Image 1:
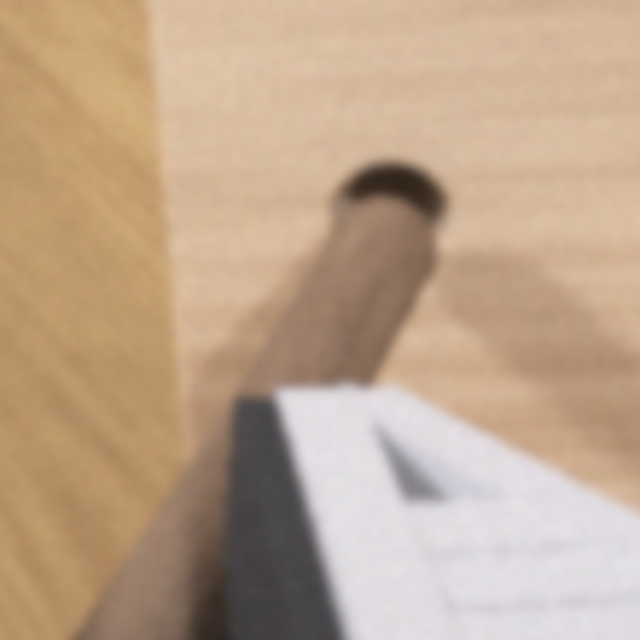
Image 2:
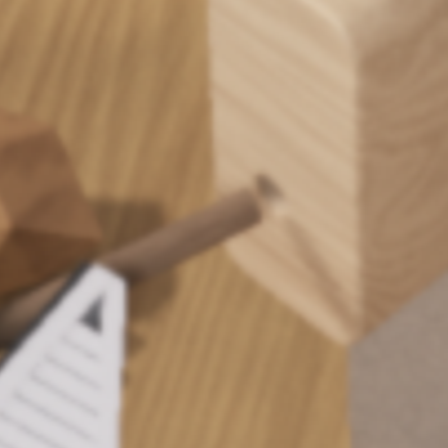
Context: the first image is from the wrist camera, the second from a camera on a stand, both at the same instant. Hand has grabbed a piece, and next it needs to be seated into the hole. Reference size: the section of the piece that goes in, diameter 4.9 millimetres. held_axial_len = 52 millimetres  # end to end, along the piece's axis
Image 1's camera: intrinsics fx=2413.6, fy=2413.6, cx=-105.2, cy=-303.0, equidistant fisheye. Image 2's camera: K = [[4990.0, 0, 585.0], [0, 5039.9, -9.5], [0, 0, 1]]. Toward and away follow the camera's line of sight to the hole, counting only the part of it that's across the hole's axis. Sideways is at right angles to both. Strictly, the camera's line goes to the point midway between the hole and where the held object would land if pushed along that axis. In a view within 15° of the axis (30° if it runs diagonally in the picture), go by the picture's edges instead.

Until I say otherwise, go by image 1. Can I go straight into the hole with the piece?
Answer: No. Tilt the piece's rear end 14° right and 3° toward the camera, pivoting on its tip. Then push it straight in.
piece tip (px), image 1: x=388, y=245
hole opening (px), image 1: x=391, y=217
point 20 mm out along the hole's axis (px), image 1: x=369, y=452
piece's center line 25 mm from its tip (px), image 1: x=195, y=570
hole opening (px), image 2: x=270, y=193
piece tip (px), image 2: x=252, y=205
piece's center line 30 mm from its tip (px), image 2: x=42, y=309
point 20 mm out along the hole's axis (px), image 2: x=155, y=282
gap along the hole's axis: 3.1 mm
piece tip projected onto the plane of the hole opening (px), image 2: x=270, y=191
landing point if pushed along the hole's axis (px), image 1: x=391, y=213
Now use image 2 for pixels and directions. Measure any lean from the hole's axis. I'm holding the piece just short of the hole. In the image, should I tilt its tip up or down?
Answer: Up
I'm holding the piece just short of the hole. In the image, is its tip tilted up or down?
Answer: Down
